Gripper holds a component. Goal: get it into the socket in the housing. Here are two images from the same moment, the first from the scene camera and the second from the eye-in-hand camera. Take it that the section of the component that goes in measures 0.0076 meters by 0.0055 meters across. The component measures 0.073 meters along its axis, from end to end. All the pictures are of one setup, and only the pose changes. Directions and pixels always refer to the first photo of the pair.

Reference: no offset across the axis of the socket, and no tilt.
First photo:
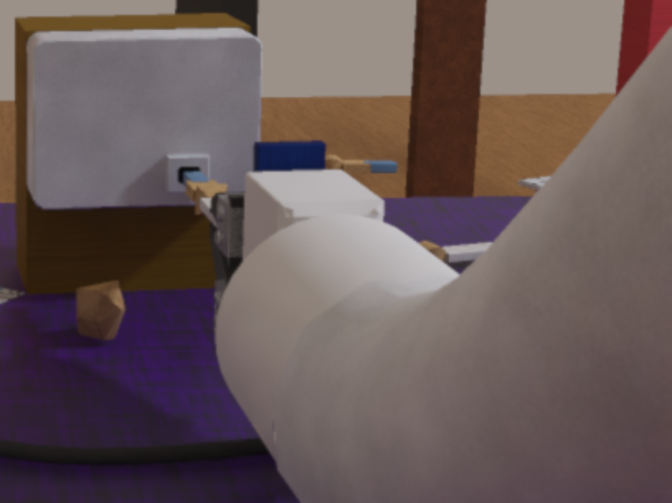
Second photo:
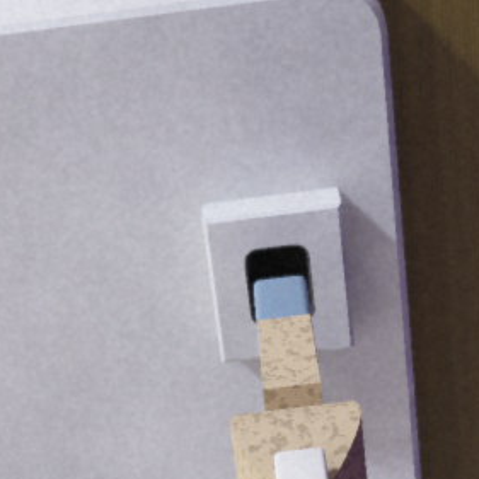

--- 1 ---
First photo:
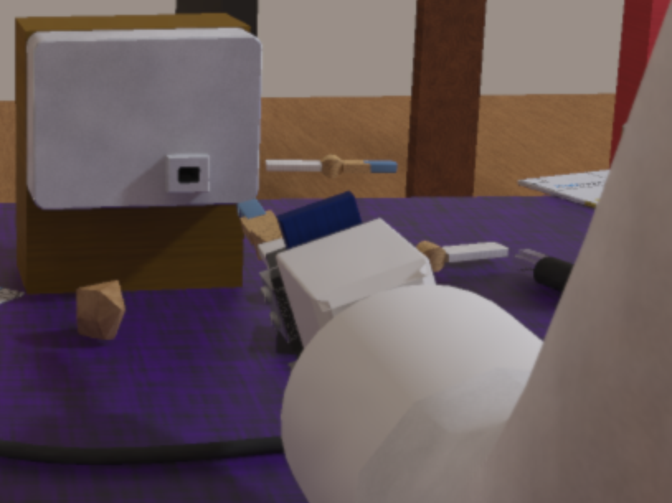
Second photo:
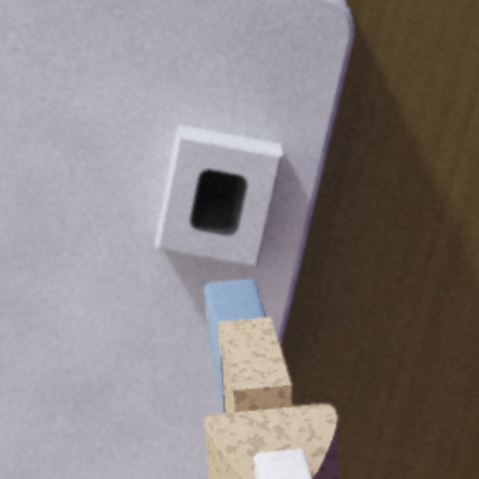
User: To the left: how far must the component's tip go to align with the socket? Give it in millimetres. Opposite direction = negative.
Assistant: 8.8
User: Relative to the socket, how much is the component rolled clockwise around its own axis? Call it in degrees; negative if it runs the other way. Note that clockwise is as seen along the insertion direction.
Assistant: -15
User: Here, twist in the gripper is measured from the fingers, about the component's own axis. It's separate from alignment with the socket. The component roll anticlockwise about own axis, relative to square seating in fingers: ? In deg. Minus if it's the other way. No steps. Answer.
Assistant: -4
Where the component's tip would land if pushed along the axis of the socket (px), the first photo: (210, 170)
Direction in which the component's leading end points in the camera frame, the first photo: [-0.08, -0.33, 0.94]
